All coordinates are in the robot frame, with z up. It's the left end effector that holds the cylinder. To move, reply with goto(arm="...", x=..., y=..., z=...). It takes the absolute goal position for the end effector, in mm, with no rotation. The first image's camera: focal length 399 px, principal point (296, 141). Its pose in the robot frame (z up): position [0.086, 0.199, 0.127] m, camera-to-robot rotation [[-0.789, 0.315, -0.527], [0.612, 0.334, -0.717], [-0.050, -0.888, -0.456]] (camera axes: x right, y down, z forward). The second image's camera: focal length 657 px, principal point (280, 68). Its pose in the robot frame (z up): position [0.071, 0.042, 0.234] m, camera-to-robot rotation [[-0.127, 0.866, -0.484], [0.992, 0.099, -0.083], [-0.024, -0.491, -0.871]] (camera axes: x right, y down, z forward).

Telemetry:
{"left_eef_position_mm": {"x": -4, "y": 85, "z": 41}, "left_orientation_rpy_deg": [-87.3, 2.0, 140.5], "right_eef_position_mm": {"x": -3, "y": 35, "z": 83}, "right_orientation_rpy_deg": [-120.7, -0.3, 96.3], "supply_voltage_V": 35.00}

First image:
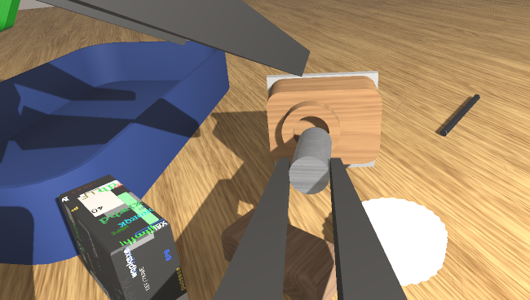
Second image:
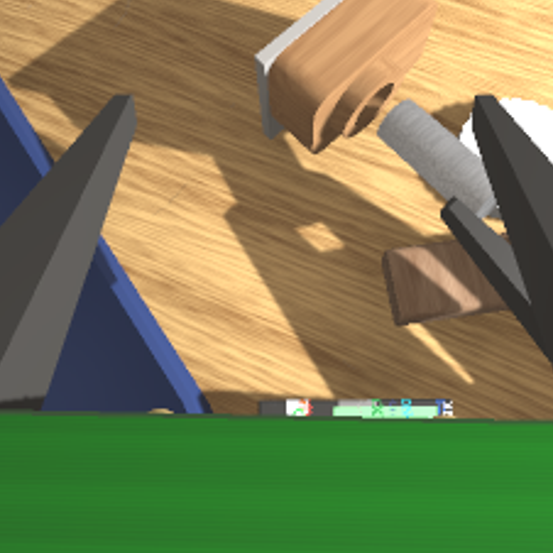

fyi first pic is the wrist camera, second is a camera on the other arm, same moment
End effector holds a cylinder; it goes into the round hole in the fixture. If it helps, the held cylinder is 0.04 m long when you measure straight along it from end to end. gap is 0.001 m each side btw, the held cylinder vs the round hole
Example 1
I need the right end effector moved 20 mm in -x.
goto(arm="right", x=-23, y=35, z=83)
